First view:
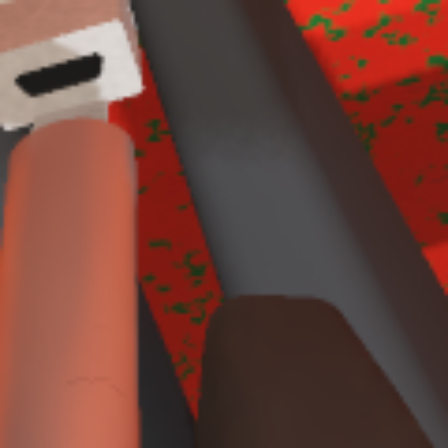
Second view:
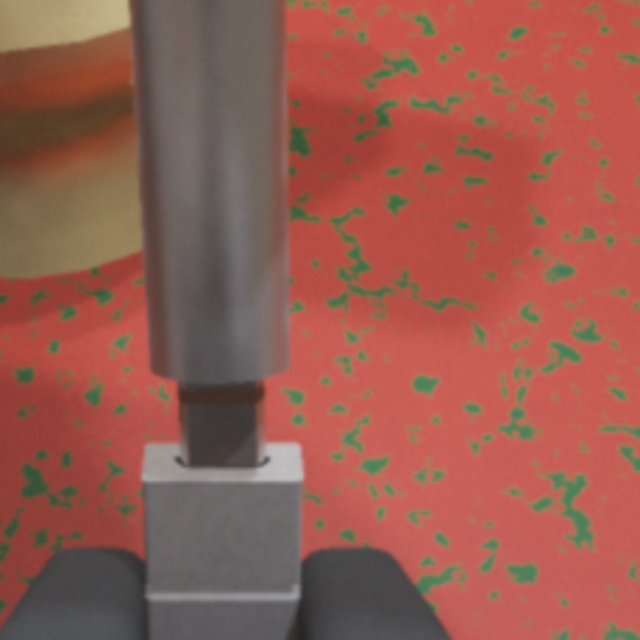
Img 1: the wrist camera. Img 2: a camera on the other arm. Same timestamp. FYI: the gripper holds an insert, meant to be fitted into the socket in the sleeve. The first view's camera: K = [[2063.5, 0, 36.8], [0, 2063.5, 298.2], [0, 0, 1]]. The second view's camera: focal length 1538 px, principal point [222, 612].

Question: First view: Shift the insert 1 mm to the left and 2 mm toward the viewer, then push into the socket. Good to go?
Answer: No. Swing the insert's tail end 2° to the right, pivoting on its leading end. Then make that move, and push it straight in.
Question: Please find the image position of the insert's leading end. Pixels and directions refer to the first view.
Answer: [73, 113]
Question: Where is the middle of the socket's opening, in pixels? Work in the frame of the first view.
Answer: [61, 76]
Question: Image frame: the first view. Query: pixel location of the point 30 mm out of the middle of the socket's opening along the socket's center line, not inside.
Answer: [70, 353]
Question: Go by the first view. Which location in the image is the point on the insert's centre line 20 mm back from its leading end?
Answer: [66, 285]
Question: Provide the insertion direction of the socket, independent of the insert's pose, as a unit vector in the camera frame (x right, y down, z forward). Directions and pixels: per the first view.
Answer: [-0.01, -0.57, 0.82]
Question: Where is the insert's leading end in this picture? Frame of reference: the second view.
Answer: [223, 463]
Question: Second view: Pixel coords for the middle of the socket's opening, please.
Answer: [222, 461]
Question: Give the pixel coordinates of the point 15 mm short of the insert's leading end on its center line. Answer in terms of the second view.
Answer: [214, 206]
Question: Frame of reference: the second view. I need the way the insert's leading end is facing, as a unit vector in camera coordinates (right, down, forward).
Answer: [0.03, 0.88, 0.47]
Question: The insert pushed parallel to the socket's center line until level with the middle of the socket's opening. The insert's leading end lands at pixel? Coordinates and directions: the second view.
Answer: [223, 477]
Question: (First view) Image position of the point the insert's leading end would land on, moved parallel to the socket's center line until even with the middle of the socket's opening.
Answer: [72, 106]
